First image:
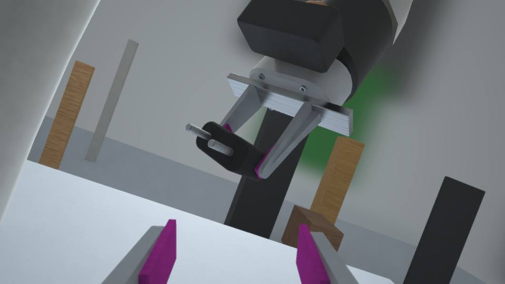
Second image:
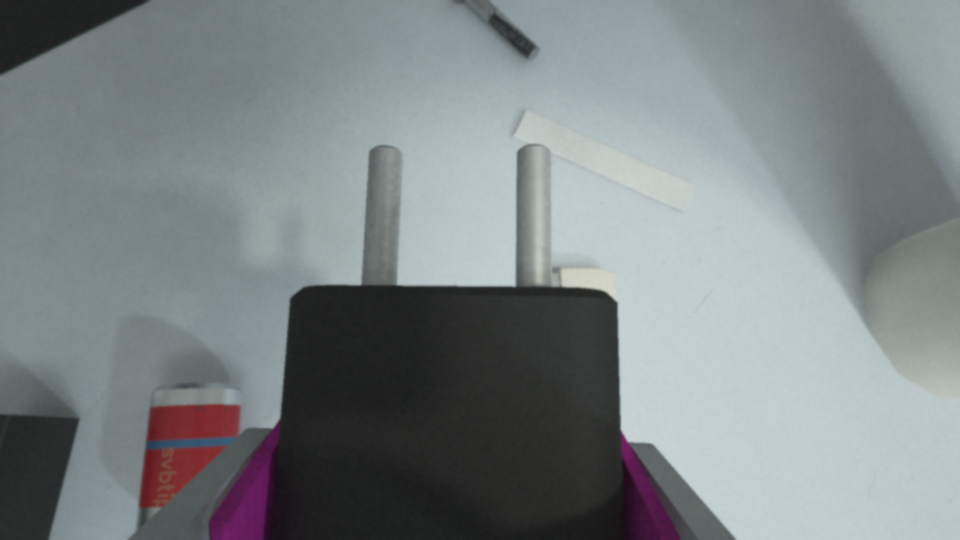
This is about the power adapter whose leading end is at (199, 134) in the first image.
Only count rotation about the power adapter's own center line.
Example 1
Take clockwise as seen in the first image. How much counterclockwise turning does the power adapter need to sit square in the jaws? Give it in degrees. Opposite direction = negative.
6
